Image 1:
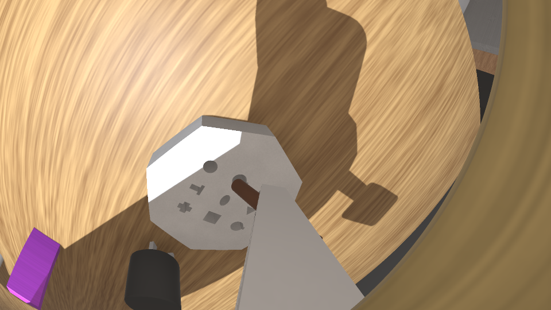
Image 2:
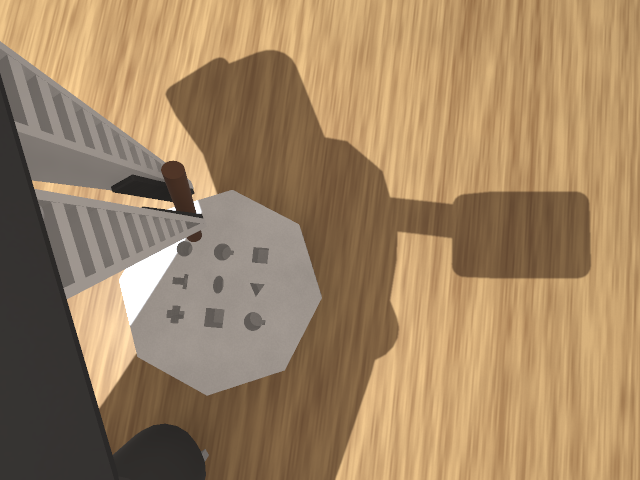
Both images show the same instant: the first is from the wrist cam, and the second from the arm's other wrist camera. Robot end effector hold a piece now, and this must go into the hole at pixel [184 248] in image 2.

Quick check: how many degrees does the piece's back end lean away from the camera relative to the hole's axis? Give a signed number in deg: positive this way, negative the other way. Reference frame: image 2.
-9

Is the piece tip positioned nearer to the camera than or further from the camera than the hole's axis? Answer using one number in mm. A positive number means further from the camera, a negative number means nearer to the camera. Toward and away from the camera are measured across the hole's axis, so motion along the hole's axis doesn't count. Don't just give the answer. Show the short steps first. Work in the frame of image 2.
Image 2: tip at (194, 235), hole at (184, 248)
Image 1: tip at (237, 185), hole at (210, 166)
Let g be the gap along the axis, d the offset away from image 2's camera, and s the offset downward in image 2
s ≈ -7.8 mm
In image 2 it looks -2.8 mm out along the axis: 0.4 g + 0.91 d + 0.05 s = -2.8
In image 1 it looks 10.5 mm out along the axis: 0.51 g - 0.58 d + 0.63 s = 10.5
Solving: g = 18.1 mm, d = -10.6 mm
Answer: -10.6

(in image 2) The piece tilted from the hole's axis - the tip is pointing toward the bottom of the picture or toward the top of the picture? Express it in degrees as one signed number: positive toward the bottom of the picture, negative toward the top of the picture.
+20

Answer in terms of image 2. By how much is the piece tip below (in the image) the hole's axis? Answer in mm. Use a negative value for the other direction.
-7.8
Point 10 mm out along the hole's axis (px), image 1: (211, 176)
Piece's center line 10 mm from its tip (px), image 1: (247, 193)
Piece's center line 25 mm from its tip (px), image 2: (186, 210)
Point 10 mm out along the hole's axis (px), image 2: (176, 247)
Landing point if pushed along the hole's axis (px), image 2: (207, 239)
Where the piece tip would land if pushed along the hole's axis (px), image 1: (232, 167)

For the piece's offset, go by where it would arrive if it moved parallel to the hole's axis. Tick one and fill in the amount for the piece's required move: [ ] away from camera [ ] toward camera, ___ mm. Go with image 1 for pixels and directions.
Toward camera, 2.8 mm

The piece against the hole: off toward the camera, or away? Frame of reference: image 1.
away
